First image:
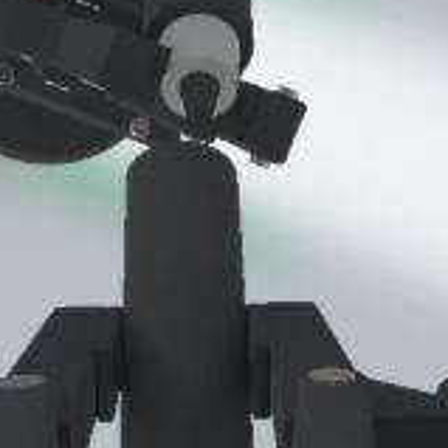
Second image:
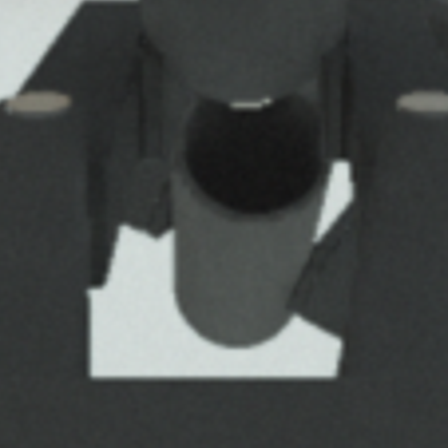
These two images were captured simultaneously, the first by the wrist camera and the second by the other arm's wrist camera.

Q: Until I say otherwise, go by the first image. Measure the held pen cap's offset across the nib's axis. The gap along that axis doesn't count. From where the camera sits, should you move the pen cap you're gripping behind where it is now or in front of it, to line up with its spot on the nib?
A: In front
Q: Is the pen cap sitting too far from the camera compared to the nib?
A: Yes
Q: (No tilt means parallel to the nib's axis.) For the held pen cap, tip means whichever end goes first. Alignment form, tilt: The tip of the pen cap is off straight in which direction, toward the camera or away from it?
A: The tip is off straight by 6° toward the camera.
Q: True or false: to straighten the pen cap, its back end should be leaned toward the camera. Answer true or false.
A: true
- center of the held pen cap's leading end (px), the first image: x=182, y=179
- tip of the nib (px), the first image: x=199, y=116
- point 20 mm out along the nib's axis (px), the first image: x=201, y=201
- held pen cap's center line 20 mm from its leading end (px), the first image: x=183, y=281
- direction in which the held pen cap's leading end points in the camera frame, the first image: [-0.02, -0.76, 0.65]
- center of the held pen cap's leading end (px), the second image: x=254, y=144
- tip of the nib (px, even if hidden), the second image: x=248, y=68
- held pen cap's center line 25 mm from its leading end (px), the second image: x=245, y=218
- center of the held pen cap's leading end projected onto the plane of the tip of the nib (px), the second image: x=253, y=118
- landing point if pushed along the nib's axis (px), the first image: x=182, y=138
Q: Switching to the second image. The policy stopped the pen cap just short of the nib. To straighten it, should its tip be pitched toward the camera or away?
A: Its tip should be pitched toward the camera.
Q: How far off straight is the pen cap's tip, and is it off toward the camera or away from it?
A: 5°, away from the camera
